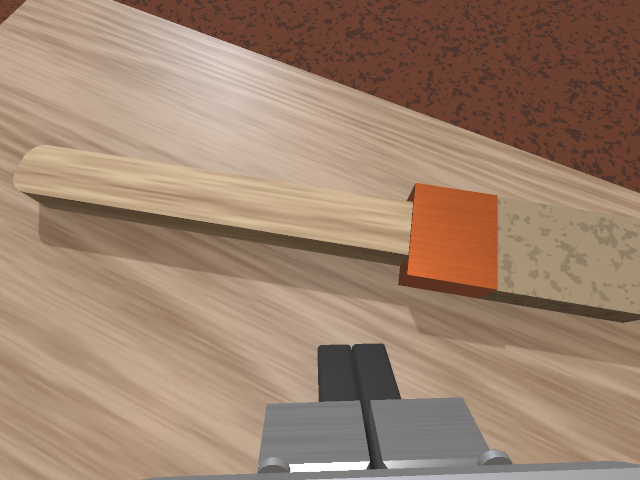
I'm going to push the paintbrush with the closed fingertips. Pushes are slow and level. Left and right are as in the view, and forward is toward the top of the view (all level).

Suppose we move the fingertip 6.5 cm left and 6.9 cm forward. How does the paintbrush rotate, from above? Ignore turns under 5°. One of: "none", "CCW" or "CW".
CW
